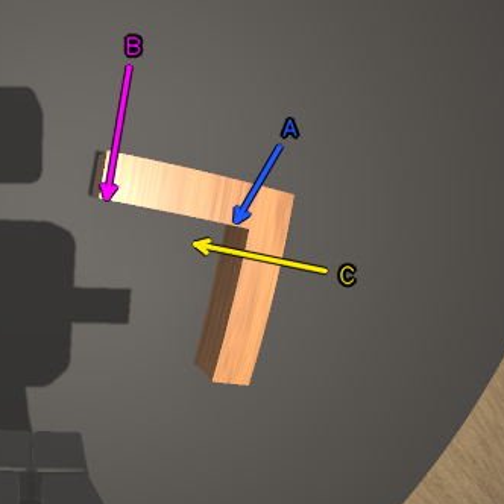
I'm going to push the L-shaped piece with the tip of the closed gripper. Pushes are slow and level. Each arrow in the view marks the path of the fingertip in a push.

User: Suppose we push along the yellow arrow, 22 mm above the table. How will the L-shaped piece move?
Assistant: It slides along with almost no turn.

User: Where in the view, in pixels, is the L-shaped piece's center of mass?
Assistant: [215, 245]

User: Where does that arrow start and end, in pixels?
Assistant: From [325, 270] to [195, 244]
